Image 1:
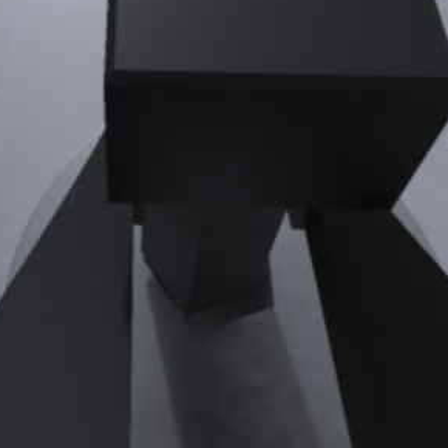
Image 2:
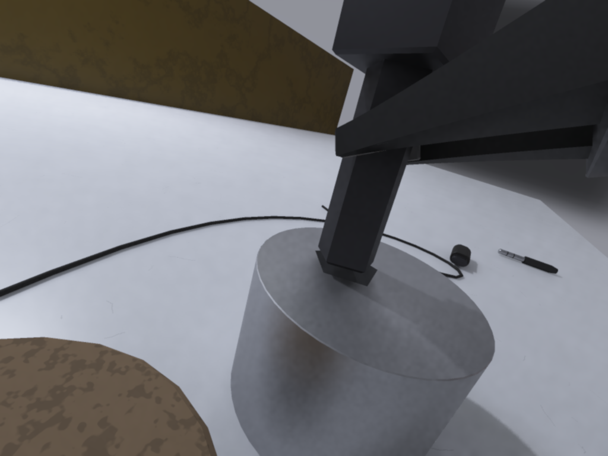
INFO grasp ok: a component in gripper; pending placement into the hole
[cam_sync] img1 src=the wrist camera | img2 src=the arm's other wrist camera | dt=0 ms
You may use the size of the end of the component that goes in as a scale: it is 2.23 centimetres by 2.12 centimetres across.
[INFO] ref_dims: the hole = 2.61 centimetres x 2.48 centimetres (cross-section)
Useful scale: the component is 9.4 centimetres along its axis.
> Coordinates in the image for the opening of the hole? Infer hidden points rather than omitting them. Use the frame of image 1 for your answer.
(212,258)

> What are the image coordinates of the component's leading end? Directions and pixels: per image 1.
(200,254)

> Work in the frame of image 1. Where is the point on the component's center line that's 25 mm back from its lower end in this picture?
(211,203)

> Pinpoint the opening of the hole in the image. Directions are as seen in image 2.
(345,265)

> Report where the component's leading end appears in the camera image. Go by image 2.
(344,260)

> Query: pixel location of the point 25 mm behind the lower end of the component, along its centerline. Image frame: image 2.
(364,196)

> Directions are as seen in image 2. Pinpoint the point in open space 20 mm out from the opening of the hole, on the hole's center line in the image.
(362,218)

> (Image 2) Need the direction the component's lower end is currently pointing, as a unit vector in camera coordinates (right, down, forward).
[-0.24, 0.93, 0.29]

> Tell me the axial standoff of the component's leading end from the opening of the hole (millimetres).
2.7

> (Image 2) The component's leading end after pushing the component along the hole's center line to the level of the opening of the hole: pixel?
(342,266)

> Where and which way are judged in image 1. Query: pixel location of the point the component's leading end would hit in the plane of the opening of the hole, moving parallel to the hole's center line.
(200,258)

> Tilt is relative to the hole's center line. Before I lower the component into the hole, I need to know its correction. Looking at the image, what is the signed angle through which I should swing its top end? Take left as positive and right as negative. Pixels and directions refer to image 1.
3.3°

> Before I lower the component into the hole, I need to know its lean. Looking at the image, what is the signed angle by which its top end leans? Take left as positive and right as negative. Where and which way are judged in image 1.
-3.3°

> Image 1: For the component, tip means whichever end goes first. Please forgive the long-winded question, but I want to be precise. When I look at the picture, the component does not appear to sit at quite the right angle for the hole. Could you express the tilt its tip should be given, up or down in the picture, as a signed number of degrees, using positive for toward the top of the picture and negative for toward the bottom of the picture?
+4.6°

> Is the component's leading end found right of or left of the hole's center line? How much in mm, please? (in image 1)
2.3 mm left

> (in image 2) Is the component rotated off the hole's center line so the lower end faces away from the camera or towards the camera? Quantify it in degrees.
5.1° towards

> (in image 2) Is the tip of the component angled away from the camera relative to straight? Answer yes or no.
no
